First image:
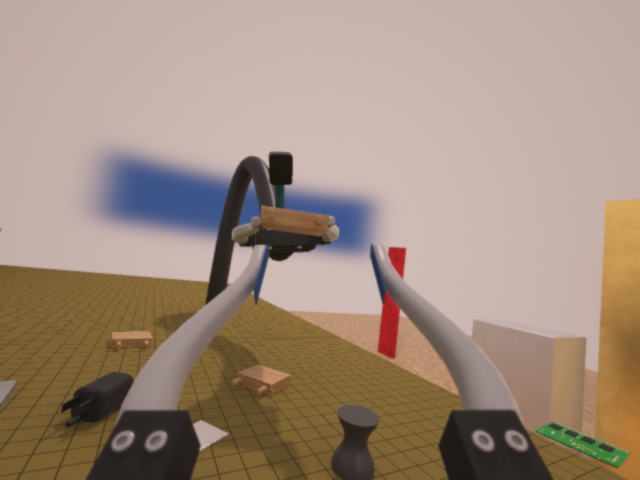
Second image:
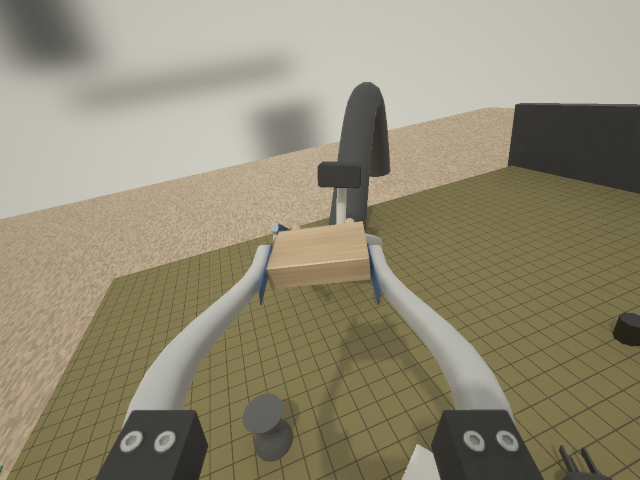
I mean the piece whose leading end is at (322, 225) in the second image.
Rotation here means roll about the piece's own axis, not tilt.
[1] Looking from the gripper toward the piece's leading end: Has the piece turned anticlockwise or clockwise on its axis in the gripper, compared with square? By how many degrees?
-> anticlockwise, 9.1 degrees

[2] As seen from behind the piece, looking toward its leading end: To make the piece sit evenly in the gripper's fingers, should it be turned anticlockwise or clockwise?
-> clockwise

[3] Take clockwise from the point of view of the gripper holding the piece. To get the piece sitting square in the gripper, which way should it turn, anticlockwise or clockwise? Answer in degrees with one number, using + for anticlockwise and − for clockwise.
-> -9.1
